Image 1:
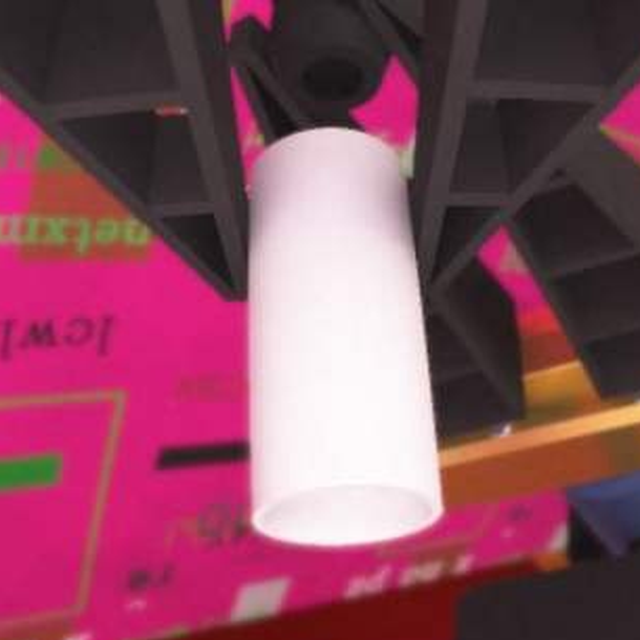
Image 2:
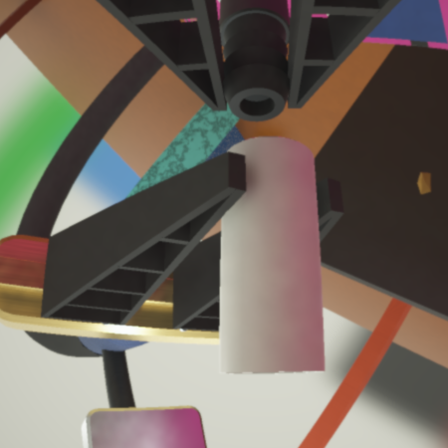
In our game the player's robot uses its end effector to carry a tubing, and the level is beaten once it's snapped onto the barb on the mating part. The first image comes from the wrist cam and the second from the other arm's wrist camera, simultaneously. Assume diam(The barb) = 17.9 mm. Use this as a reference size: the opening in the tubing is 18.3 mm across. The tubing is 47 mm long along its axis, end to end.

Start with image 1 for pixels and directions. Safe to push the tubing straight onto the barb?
No. Move the tubing 1.3 mm right and 2.1 mm closer to the camera. Then slide it straight on.
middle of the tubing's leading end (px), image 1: (327,179)
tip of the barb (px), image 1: (332,80)
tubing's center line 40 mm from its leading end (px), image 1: (343,459)
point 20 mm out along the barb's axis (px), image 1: (337,187)
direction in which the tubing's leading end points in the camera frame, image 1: [-0.06, -0.95, 0.29]
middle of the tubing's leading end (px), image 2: (268,160)
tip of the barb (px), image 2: (257,105)
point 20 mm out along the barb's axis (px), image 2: (259,175)
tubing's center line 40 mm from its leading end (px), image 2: (271,339)
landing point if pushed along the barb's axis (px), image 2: (266,102)
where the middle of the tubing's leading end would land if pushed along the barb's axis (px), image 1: (323,90)

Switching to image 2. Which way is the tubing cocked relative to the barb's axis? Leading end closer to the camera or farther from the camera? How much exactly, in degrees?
0°

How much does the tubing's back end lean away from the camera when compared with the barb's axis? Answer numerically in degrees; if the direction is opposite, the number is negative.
0
